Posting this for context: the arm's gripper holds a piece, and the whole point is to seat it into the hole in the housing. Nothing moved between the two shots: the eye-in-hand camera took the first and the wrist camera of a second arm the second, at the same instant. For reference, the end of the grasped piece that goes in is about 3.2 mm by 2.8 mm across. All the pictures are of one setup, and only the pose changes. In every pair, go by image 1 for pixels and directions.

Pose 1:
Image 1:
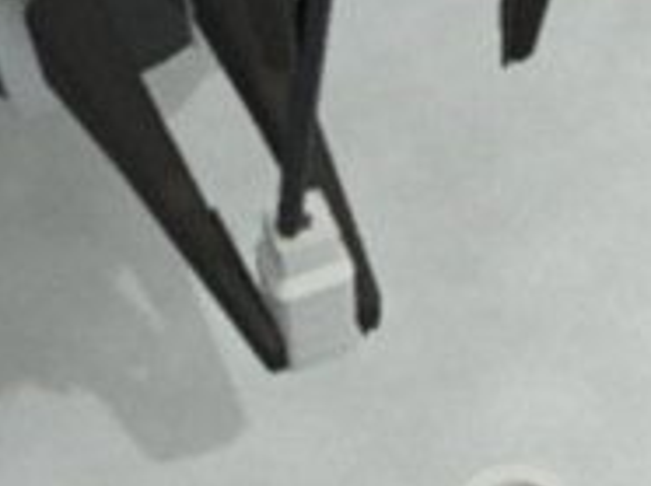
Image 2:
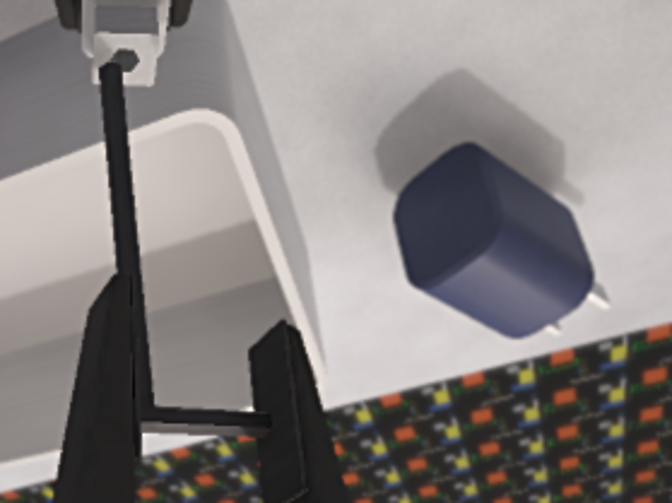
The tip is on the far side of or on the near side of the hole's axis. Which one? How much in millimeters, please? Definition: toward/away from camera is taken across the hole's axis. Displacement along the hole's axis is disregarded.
1.4 mm to the near side

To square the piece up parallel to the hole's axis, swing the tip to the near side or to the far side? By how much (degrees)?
9° to the near side

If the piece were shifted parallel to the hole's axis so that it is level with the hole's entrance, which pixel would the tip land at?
(288, 232)

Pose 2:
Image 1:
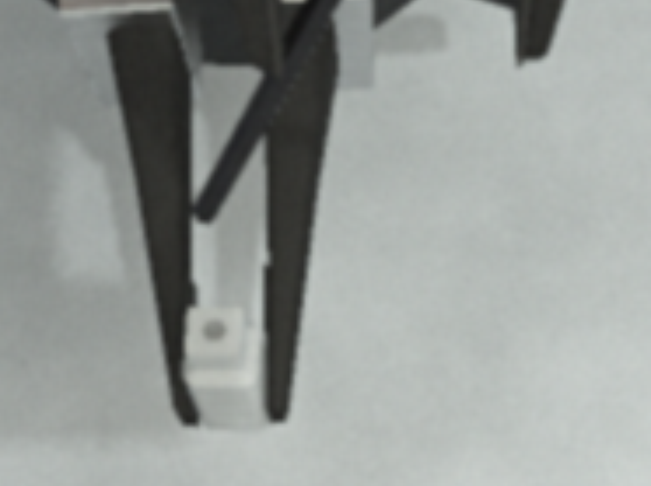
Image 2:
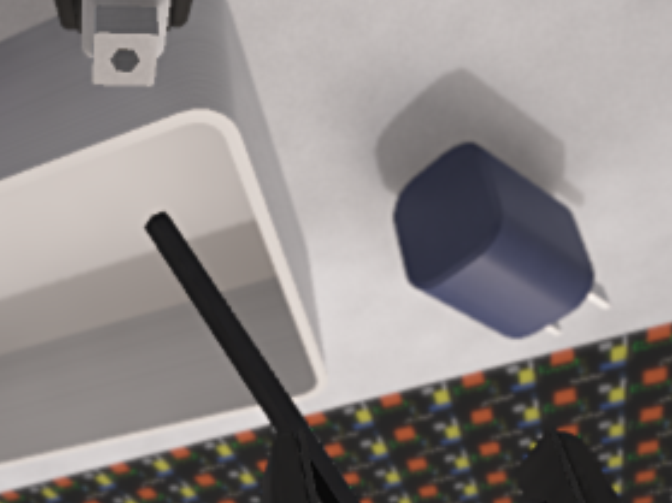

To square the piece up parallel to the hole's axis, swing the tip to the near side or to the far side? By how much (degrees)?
10° to the near side

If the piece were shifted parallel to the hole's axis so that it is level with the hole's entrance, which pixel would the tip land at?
(235, 324)

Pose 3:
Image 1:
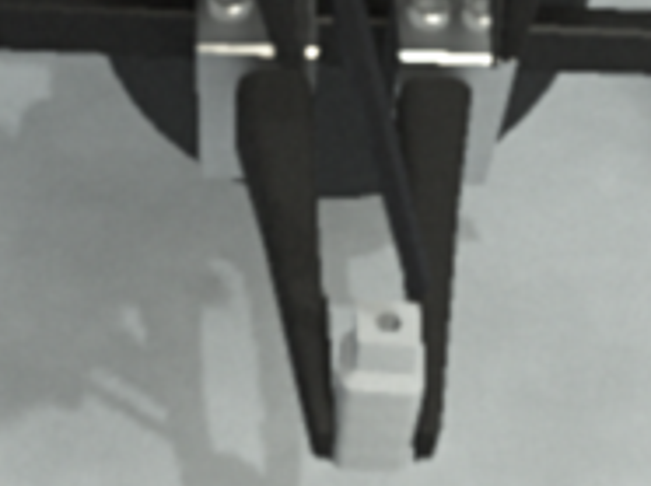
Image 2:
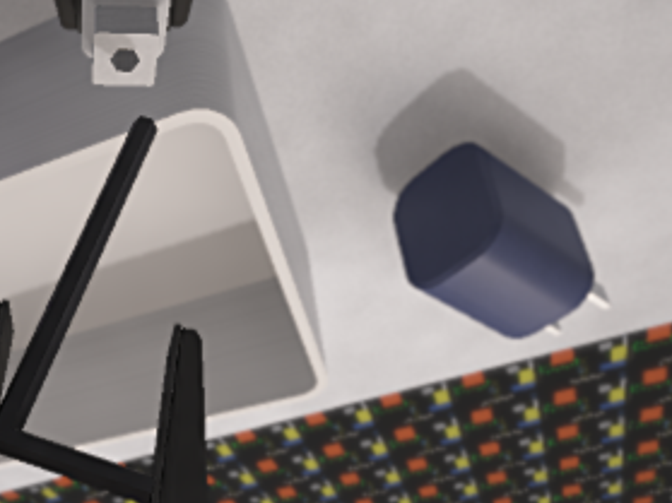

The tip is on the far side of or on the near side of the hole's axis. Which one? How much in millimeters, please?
2.1 mm to the near side

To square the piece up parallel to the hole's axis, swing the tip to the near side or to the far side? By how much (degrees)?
4° to the near side

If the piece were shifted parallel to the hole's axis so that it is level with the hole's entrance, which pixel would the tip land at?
(409, 338)

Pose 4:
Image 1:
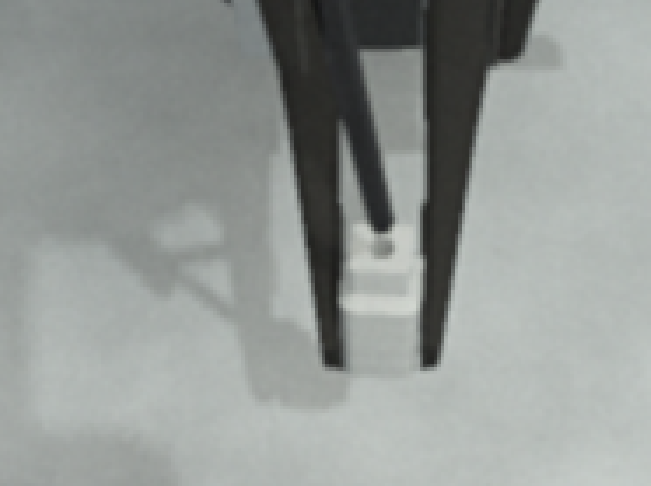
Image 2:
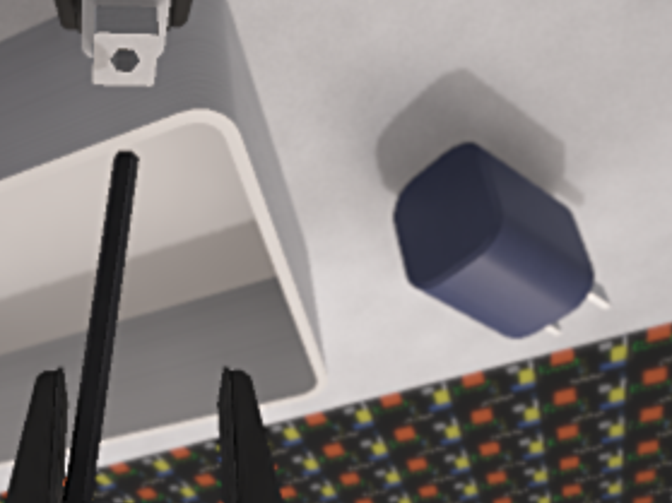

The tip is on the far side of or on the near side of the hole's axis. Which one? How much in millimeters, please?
5.0 mm to the near side

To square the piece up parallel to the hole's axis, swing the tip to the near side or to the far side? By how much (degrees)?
8° to the near side

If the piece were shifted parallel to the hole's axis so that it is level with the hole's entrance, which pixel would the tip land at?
(382, 281)
